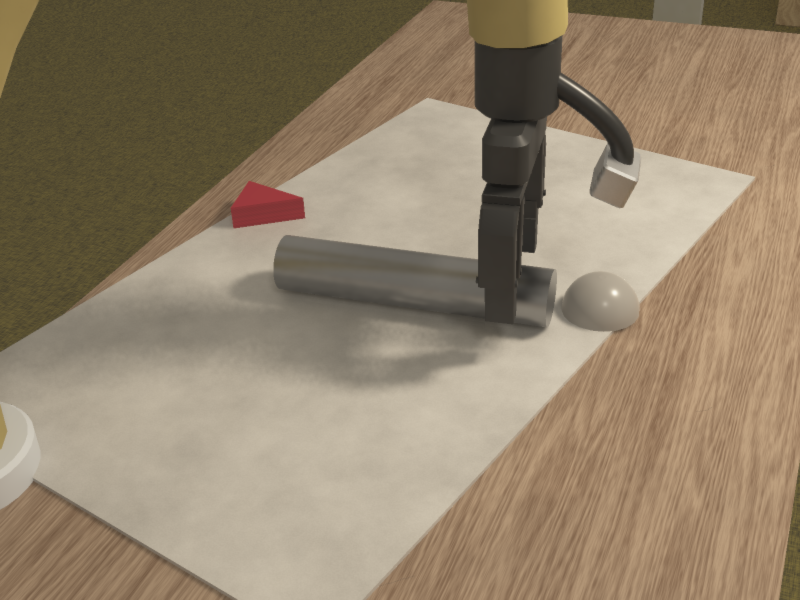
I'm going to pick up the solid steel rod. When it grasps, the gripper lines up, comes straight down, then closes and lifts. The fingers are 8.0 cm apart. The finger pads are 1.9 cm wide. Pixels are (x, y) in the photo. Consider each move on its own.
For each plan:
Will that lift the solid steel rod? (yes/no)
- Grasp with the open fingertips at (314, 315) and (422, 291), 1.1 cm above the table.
no
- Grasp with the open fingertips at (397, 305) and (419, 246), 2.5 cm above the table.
no
